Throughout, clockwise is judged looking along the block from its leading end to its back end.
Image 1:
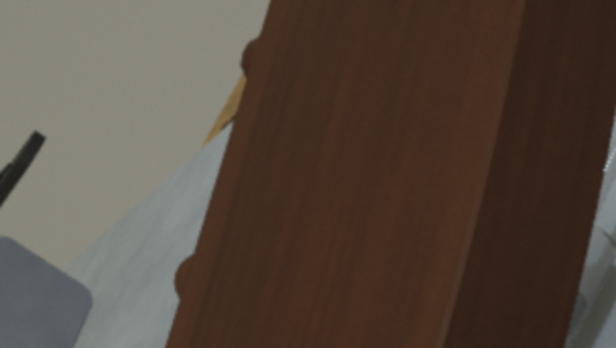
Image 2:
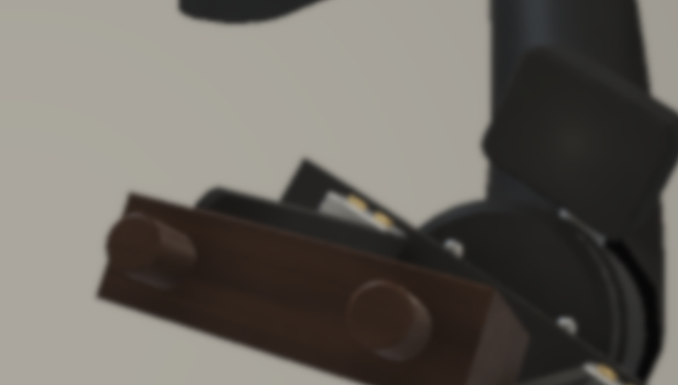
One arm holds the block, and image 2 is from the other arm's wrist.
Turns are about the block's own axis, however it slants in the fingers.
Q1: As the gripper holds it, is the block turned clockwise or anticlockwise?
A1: anticlockwise

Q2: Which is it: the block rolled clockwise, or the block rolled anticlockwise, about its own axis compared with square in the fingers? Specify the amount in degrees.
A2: anticlockwise, 18 degrees
